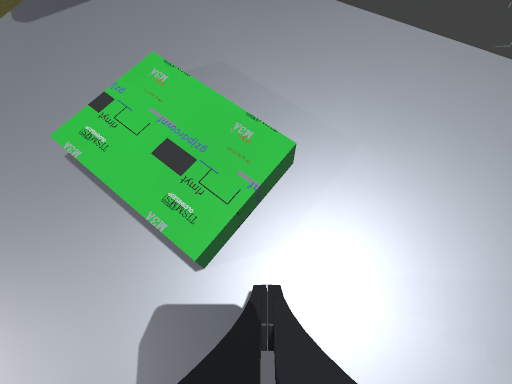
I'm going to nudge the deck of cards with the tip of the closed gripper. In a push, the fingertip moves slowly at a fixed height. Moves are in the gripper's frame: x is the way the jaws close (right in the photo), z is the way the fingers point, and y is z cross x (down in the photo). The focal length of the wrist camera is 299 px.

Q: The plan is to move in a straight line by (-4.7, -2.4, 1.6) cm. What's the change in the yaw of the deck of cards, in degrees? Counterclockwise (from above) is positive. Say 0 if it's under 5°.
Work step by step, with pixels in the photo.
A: The push goes from (267, 294) to (156, 224).
In the photo, it goes mostly left.
The center of mass is at (176, 150).
The push's line passes below the center of mass.
Pushing left, below the center of mass, turns it clockwise.
Answer: -22

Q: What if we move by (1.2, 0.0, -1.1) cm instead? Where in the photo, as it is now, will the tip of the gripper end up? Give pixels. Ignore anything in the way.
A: (302, 310)
